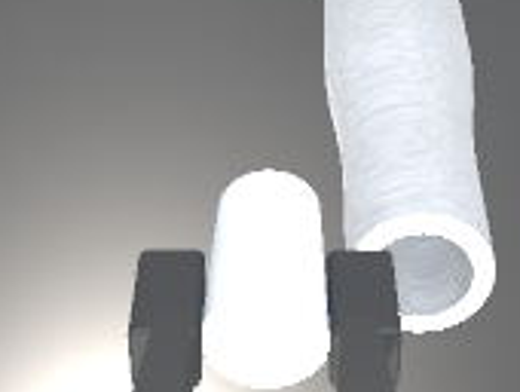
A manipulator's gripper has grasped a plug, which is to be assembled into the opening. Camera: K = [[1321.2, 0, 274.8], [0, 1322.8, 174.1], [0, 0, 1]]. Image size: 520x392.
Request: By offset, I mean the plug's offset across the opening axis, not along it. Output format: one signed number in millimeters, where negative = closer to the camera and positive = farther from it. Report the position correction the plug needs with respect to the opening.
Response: 14.9
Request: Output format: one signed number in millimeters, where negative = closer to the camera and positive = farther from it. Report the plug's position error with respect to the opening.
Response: -14.9
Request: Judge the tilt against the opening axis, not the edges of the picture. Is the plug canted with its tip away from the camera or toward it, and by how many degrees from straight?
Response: Tip toward the camera, 3°
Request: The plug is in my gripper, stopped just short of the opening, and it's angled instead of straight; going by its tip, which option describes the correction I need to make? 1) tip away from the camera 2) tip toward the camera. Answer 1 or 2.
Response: 1
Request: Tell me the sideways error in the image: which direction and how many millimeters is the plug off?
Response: Left, 20.9 mm
